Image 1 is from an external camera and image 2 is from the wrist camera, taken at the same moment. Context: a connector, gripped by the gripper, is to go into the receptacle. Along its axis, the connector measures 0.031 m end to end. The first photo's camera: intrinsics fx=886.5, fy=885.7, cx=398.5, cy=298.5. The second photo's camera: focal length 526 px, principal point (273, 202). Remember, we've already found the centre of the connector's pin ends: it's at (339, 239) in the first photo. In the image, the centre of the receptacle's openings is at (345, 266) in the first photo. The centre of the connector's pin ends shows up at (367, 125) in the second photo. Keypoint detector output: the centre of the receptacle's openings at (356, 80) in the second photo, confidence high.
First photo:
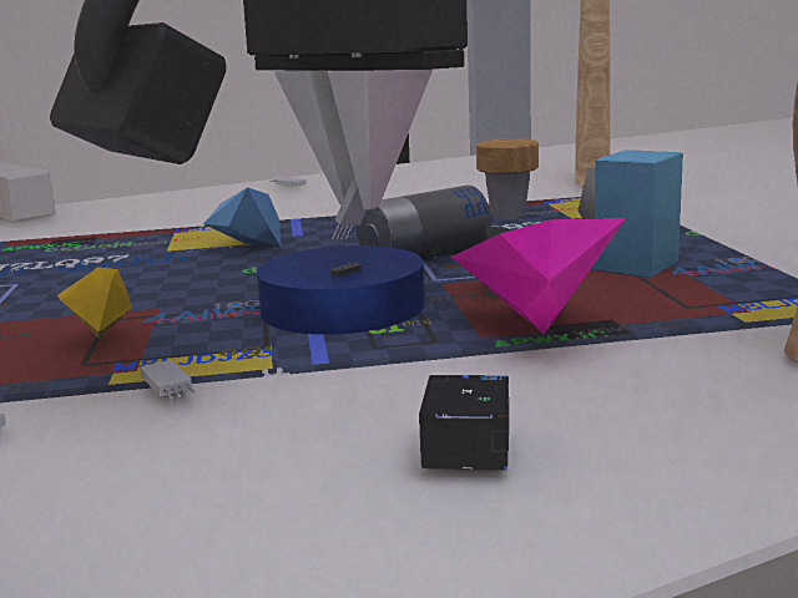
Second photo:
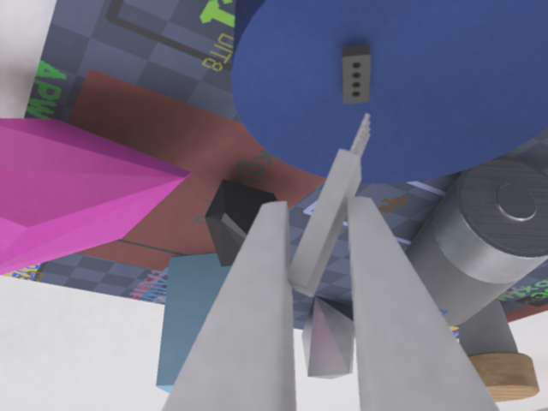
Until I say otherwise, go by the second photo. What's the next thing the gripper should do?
Swing the connector's back end 26° right and 12° to the near side, pivoting on its tip. Move the connector 1.2 mm left and 1.3 mm to the far side. Then slide it straight in.
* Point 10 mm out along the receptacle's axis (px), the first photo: (344, 243)
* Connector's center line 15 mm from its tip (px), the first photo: (354, 207)
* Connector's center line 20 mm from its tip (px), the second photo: (324, 229)
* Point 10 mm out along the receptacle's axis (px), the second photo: (360, 122)
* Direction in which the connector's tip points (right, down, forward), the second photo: [0.40, -0.89, 0.21]
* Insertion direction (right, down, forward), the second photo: [0.00, -0.86, 0.50]
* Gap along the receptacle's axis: 11.7 mm
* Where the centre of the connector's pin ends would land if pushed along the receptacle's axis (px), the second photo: (361, 74)
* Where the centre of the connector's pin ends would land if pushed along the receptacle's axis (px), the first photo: (341, 267)
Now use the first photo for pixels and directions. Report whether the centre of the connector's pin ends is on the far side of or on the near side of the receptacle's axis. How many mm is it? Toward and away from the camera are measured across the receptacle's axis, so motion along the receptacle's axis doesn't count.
0.2 mm to the near side
